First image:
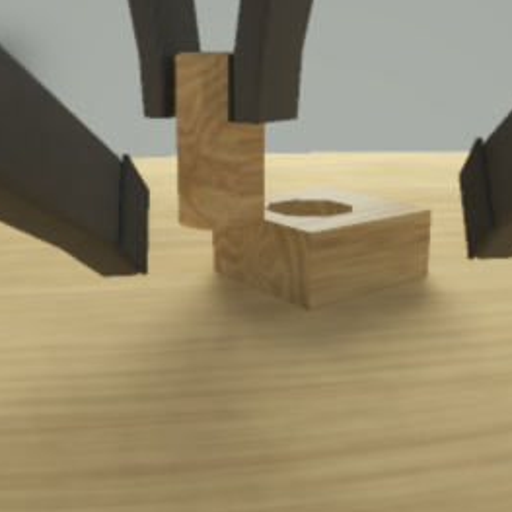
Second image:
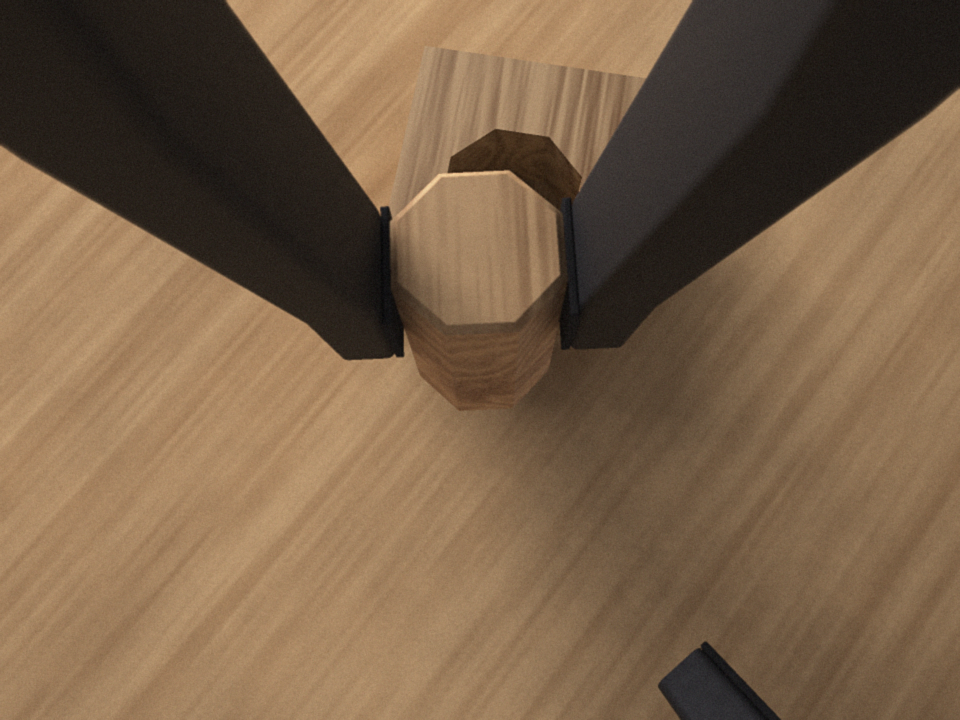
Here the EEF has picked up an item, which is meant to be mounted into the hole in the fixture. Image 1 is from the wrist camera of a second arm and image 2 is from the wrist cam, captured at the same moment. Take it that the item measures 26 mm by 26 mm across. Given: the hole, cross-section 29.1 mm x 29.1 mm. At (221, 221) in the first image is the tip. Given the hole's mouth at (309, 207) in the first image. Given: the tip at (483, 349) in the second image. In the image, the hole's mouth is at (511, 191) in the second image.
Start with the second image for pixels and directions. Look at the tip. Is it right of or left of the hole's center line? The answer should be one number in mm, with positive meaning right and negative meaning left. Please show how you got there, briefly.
Tip at (483, 349), hole at (511, 191)
Gap along the axis ≈ 0.3 mm
Pushed straight in, it lands at (483, 349)
Its miss has a component of 25.1 px left
Scale that way ≈ 4.73 px/mm
Offset = 25.1 / 4.73 = 5.3 mm
=> -5.3

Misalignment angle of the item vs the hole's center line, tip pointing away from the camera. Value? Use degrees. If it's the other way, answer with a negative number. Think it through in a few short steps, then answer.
If it were straight, the item would be seen about 16° from end-on
It's seen about 17° from end-on
Its top leans 17 - 16 = 1° away from the camera, so its tip points toward the camera
=> -1

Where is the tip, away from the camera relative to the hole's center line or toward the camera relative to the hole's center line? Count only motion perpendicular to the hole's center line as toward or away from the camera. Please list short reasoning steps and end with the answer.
The second image: tip at (483, 349), hole at (511, 191)
The first image: tip at (221, 221), hole at (309, 207)
Let g be the gap along the axis, d the offset away from the second image's camera, and s the offset to the right in the second image
s ≈ -5.3 mm
In the second image it looks -32.0 mm out along the axis: 0.45 g + 0.89 d + 0.03 s = -32.0
In the first image it looks -4.6 mm out along the axis: 0.98 g + 0.16 d - 0.13 s = -4.6
Solving: g = 0.5 mm, d = -36.0 mm
=> toward

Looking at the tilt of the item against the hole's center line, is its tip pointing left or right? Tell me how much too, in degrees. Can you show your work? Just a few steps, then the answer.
Tip at (483, 349)
50 mm back along its center line: (477, 251)
If it were straight, that would be at (480, 254)
The difference has a component of 2.4 px left
At about 6.71 px/mm, that's 2.4 / 6.71 = 0.4 mm
Its top leans asin(0.4 / 50) = 0° that way
=> 0°
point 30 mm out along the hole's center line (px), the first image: (310, 119)
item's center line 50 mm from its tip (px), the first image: (219, 58)
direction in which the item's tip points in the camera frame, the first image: [-0.01, 0.96, 0.28]
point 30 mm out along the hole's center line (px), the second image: (515, 116)
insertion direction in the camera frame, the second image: [0.01, 0.27, 0.96]
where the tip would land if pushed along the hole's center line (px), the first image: (221, 222)
